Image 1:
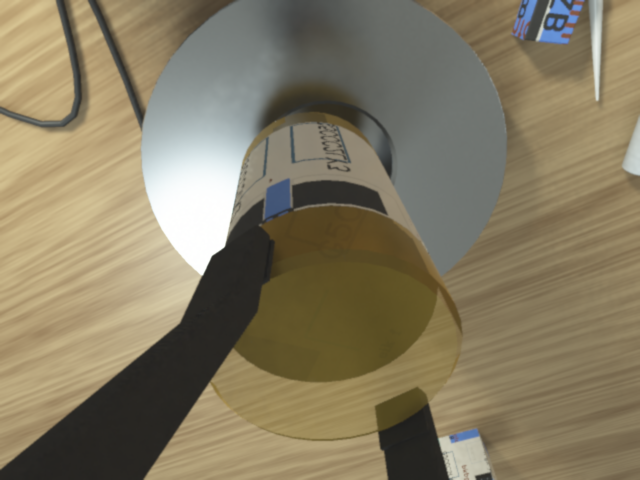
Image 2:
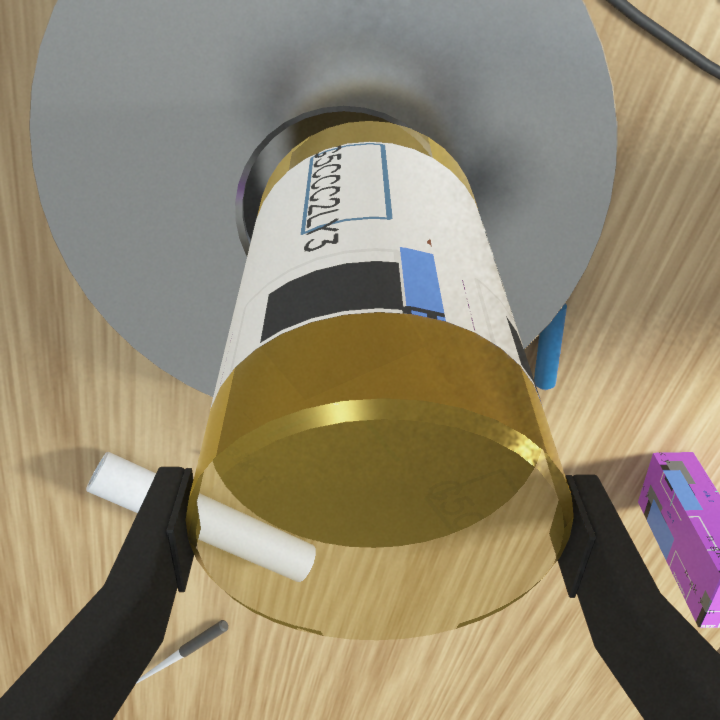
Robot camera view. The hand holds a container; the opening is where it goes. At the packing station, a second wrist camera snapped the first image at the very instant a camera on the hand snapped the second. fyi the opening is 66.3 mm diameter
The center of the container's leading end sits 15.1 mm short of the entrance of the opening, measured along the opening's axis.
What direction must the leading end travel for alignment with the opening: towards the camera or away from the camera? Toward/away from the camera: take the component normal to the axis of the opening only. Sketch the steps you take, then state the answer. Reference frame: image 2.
Image 2: leading end at (367,226), opening at (345,220)
Image 1: leading end at (310,180), opening at (326,171)
Let g be the gap along the axis, d the offset away from image 2's camera, and s the offset to the right in image 2
s ≈ 6.9 mm
In image 2 it looks 1.6 mm out along the axis: 0.38 g + 0.92 d - 0.04 s = 1.6
In image 1 it looks 3.7 mm out along the axis: 0.43 g - 0.53 d - 0.73 s = 3.7
Solving: g = 15.1 mm, d = -4.2 mm
So: Away
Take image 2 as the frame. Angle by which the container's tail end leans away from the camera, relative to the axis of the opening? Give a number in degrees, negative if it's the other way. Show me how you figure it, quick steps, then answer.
Leading end at (367,226)
50 mm back along its center line: (371,325)
If it were straight, that would be at (370,310)
The difference has a component of 15.9 px away from the camera
At about 3.63 px/mm, that's 15.9 / 3.63 = 4.4 mm
Its tail end leans asin(4.4 / 50) = 5° that way, so its leading end points towards the camera
So: 5
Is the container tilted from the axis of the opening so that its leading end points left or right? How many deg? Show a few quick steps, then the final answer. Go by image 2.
Leading end at (367,226)
50 mm back along its center line: (371,325)
If it were straight, that would be at (370,310)
The difference has a component of 0.5 px right
At about 4.21 px/mm, that's 0.5 / 4.21 = 0.1 mm
Its tail end leans asin(0.1 / 50) = 0° that way
So: 0°
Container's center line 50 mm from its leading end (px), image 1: (317,235)
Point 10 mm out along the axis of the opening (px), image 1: (326,181)
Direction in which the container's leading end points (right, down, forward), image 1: [-0.07, -0.51, 0.85]
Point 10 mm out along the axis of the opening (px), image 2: (344,232)
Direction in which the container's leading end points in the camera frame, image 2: [-0.01, -0.63, 0.77]
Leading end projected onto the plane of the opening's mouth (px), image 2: (366,207)
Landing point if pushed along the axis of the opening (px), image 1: (310,166)
